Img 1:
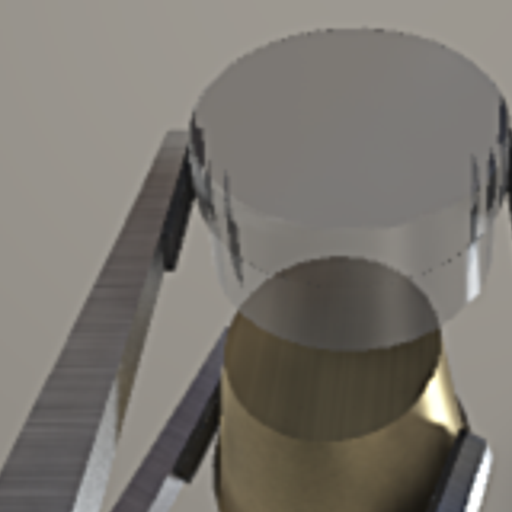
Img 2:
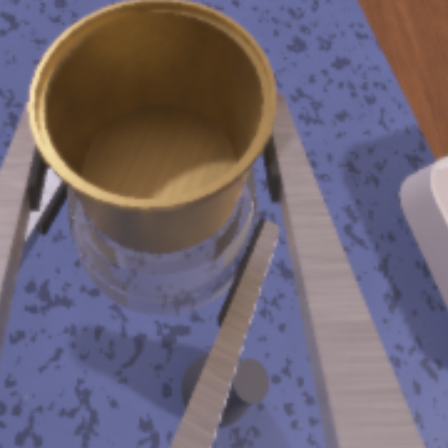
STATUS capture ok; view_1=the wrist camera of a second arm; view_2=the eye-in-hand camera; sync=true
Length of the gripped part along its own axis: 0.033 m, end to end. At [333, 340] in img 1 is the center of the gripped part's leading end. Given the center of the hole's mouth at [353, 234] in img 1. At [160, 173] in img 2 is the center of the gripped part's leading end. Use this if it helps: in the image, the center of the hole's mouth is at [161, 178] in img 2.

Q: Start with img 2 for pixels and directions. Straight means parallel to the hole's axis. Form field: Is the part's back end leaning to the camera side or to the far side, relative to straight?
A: The back end leans 2.8° to the far side.
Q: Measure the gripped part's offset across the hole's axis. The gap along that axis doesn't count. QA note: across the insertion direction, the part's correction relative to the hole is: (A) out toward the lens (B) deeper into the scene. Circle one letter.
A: B
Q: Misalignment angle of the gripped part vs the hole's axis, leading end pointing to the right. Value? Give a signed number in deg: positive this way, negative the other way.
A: +0.3
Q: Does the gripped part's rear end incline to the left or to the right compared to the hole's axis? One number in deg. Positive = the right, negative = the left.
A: -0.3
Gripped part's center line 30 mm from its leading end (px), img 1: [342, 446]
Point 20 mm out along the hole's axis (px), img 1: [355, 317]
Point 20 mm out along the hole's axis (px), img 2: [158, 141]
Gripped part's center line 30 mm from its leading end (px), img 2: [153, 100]
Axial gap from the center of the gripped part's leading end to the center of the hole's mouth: 18.5 mm
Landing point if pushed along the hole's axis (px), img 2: [162, 206]
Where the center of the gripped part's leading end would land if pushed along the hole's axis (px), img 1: [329, 262]
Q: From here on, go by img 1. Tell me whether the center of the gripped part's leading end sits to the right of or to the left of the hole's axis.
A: Left
